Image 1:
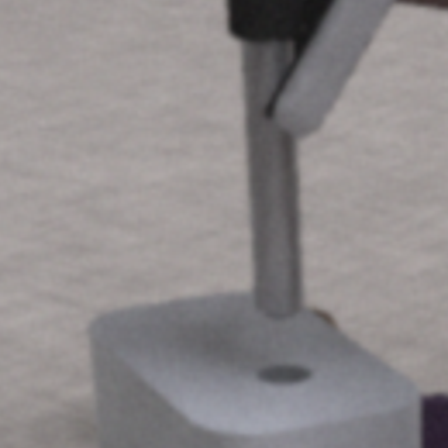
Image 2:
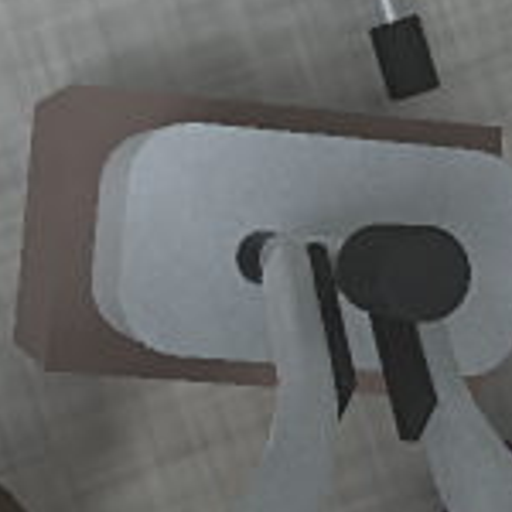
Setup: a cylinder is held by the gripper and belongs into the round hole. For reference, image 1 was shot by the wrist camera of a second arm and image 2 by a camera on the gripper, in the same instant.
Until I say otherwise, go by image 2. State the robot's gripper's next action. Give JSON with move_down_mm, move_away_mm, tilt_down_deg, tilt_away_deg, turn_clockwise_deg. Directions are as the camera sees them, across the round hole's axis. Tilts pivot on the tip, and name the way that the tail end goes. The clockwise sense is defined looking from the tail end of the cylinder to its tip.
{"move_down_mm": 0.1, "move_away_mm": -0.2, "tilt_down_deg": 1, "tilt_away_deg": 0, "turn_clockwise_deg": 0}
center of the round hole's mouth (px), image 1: (284, 374)
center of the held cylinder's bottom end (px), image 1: (280, 312)
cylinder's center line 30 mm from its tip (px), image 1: (266, 37)
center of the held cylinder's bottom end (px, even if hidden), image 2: (282, 259)
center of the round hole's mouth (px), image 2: (263, 257)
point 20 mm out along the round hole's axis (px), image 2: (315, 264)
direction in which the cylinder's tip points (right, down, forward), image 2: [-0.16, 0.04, 0.99]
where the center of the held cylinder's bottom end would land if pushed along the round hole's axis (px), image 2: (265, 256)
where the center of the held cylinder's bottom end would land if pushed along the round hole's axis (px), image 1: (282, 374)
